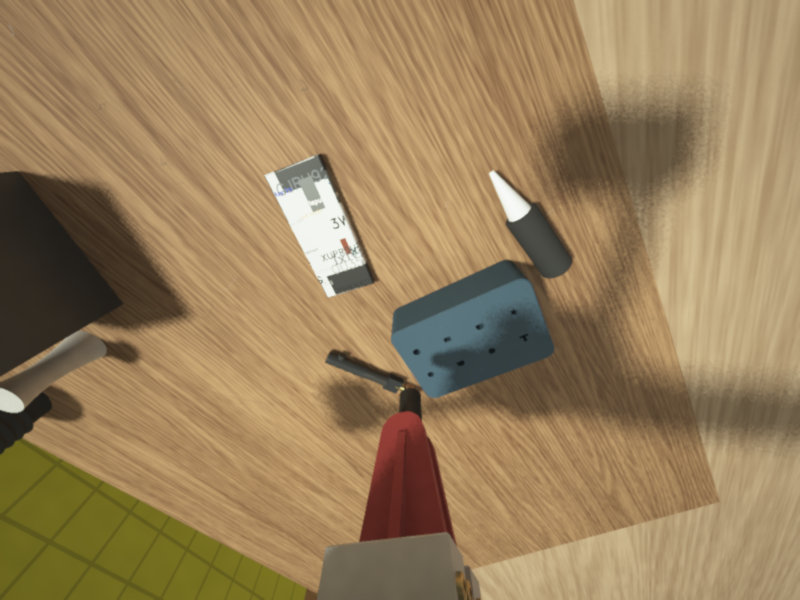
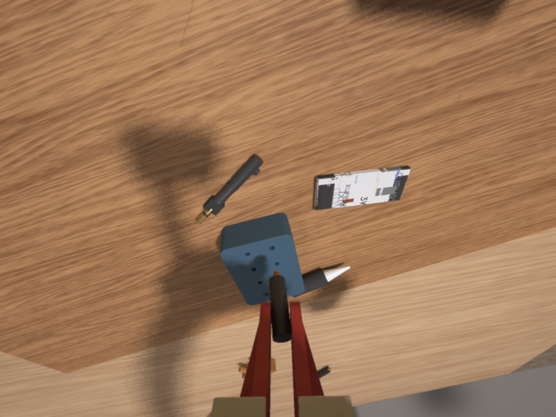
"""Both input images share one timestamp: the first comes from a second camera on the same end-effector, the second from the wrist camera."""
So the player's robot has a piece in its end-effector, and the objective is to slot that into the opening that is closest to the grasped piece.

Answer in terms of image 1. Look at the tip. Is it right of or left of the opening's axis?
left

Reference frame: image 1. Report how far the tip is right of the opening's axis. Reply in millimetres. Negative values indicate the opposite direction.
-3.6

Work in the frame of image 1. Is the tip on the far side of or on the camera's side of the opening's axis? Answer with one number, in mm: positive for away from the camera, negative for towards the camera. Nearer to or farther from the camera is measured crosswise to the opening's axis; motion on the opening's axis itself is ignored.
+0.9

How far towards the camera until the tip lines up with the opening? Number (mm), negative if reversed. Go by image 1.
+0.9

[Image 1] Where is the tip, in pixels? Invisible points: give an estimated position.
(410, 386)

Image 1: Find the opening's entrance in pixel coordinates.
(416, 352)

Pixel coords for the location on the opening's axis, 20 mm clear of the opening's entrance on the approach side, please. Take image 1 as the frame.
(417, 379)

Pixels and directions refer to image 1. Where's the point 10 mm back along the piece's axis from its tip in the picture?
(410, 404)

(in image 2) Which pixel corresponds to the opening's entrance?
(271, 248)

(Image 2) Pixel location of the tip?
(276, 272)

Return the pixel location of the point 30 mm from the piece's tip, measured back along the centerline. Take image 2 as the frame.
(281, 323)

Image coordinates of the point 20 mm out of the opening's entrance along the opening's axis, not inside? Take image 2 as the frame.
(275, 272)

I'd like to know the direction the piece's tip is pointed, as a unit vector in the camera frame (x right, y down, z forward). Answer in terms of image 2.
[-0.08, -0.60, 0.80]

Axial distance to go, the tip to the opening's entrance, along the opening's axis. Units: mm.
22.9 mm

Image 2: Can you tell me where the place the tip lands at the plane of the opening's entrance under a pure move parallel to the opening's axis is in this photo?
(271, 244)

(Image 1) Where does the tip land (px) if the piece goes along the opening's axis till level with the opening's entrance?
(409, 353)
